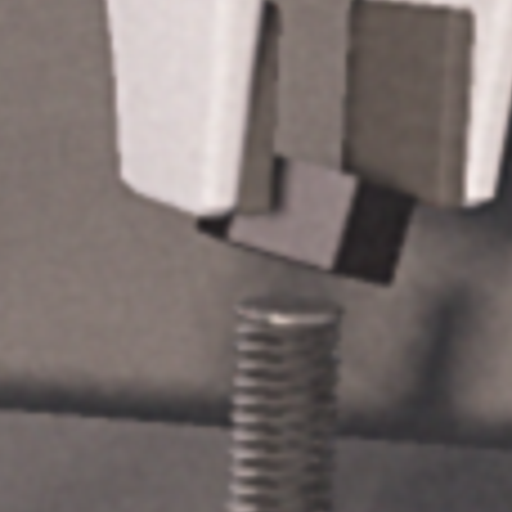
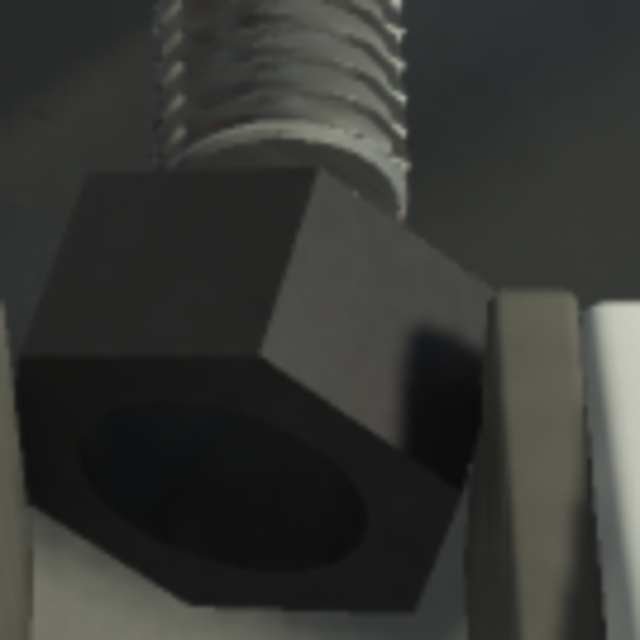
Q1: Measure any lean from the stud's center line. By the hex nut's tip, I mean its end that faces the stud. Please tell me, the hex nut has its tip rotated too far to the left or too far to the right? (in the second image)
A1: Too far to the right.
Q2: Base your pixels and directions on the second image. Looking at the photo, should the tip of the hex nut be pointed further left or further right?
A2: It should be pointed further left.
